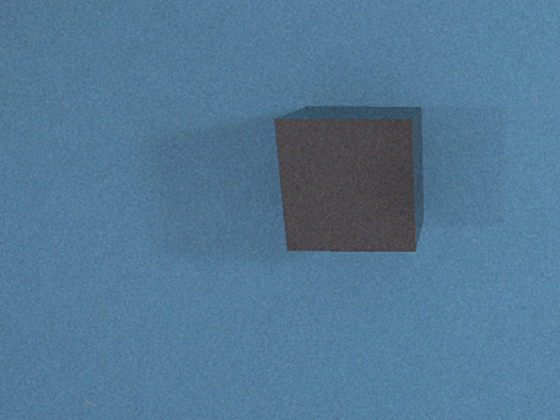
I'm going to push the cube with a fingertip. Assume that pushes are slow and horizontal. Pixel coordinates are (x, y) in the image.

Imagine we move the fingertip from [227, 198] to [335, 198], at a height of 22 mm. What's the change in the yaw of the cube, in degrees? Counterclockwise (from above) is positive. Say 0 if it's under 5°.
23
